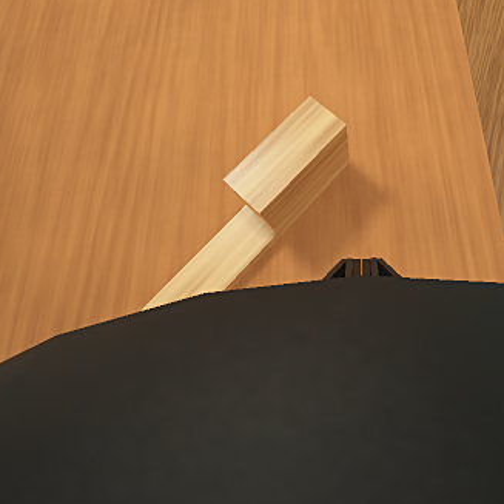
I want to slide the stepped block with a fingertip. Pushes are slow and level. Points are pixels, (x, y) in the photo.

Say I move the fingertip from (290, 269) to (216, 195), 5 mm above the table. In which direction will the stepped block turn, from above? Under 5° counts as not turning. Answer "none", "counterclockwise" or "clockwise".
clockwise
